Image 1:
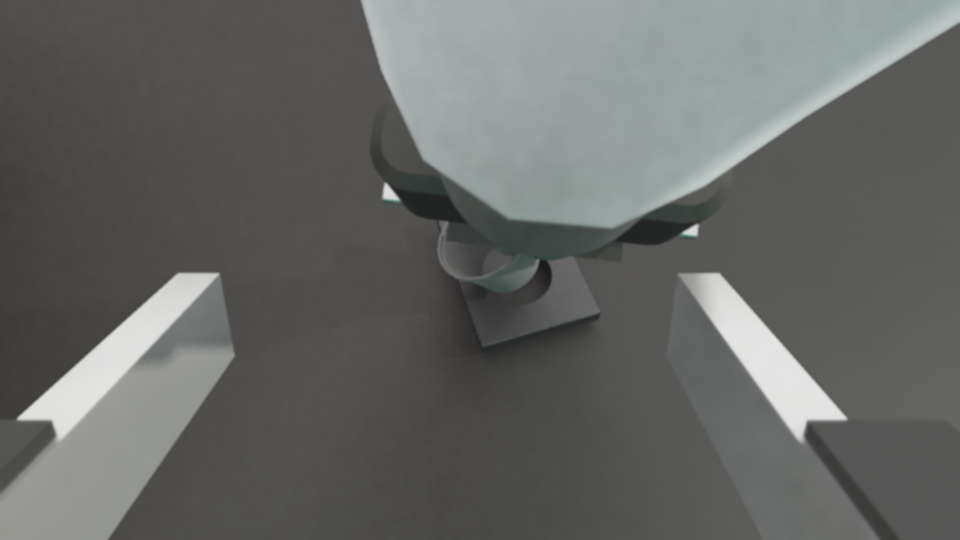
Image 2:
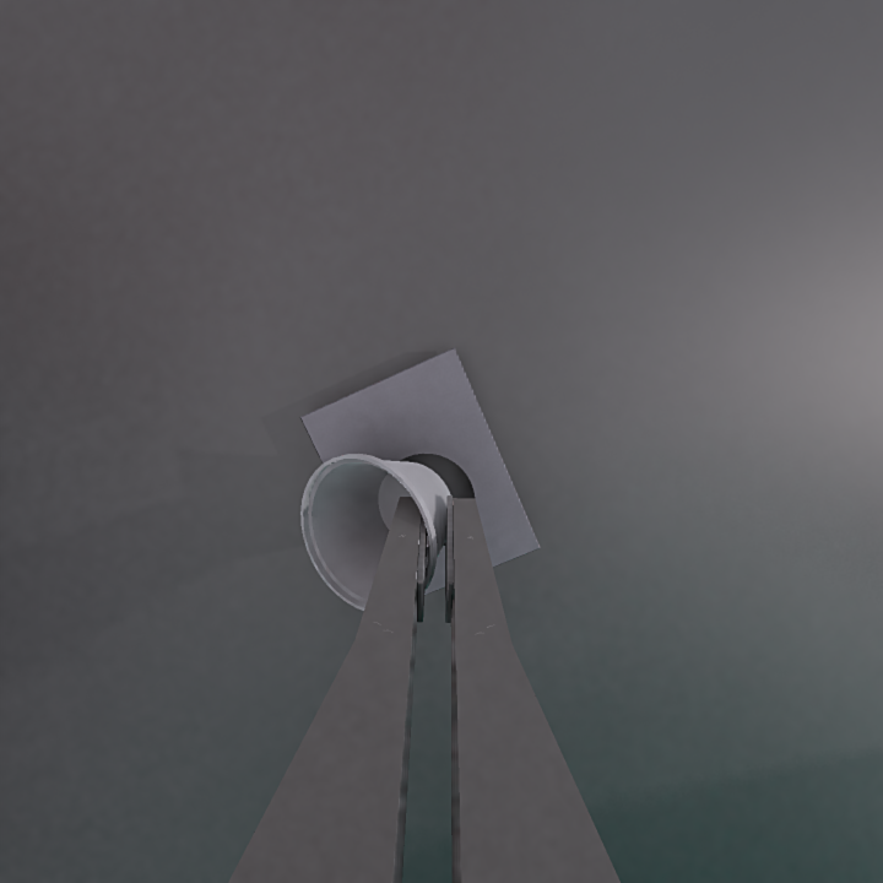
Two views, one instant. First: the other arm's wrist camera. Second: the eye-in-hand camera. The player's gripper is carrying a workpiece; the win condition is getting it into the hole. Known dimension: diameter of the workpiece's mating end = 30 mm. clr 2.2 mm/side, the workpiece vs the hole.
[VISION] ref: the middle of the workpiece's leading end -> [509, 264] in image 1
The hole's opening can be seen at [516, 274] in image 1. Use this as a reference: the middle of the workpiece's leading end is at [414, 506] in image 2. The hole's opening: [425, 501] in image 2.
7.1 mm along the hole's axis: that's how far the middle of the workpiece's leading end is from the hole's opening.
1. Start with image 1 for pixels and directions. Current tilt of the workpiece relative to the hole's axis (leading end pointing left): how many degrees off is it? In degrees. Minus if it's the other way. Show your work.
Leading end at [509, 264]
10 mm back along its center line: [500, 253]
If it were straight, that would be at [510, 252]
The difference has a component of 10.1 px left
At about 2.18 px/mm, that's 10.1 / 2.18 = 4.6 mm
Its back end leans asin(4.6 / 10) = 27° that way, so its leading end points right
=> -27
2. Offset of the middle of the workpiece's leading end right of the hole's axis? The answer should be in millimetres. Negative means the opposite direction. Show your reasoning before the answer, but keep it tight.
Leading end at [509, 264], hole at [516, 274]
Gap along the axis ≈ 7.1 mm
Pushed straight in, it lands at [509, 272]
Its miss has a component of 7.4 px left
Scale that way ≈ 2.08 px/mm
Offset = 7.4 / 2.08 = 3.6 mm
=> -3.6
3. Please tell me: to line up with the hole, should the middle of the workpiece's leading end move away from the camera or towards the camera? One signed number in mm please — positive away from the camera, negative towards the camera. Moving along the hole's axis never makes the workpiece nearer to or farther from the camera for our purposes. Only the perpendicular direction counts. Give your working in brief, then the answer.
Image 1: leading end at [509, 264], hole at [516, 274]
Image 2: leading end at [414, 506], hole at [425, 501]
Let g be the gap along the axis, d the offset away from image 1's camera, and s the offset to the right in image 1
s ≈ -3.6 mm
In image 1 it looks 4.3 mm out along the axis: 0.54 g + 0.84 d + 0.01 s = 4.3
In image 2 it looks 2.1 mm out along the axis: 0.28 g - 0.94 d - 0.19 s = 2.1
Solving: g = 7.1 mm, d = 0.6 mm
=> -0.6
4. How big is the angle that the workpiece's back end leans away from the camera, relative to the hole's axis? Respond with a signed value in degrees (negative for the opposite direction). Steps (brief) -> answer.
Leading end at [509, 264]
10 mm back along its center line: [500, 253]
If it were straight, that would be at [510, 252]
The difference has a component of 0.9 px towards the camera
At about 1.79 px/mm, that's 0.9 / 1.79 = 0.5 mm
Its back end leans asin(0.5 / 10) = 3° that way, so its leading end points away from the camera
=> -3
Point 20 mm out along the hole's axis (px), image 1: [518, 250]
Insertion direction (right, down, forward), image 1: [0.00, 0.54, 0.84]
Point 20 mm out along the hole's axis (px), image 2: [422, 519]
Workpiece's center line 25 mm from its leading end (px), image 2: [367, 532]
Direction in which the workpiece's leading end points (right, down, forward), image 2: [0.48, -0.17, 0.86]
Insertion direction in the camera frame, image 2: [0.02, -0.13, 0.99]
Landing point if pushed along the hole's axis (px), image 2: [415, 500]
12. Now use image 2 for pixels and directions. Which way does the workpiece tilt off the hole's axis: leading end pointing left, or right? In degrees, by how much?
Right, 26°
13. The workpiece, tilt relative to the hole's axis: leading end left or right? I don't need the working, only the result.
Right
